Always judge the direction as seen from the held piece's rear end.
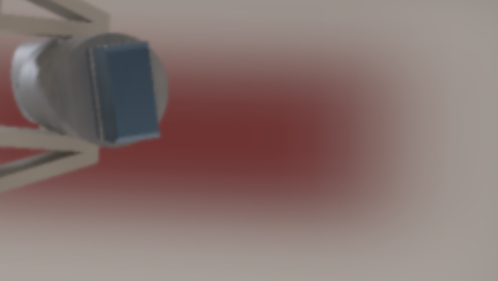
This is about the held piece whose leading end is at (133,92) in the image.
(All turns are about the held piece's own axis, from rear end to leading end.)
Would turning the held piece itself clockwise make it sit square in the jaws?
no

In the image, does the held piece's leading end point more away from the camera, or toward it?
toward
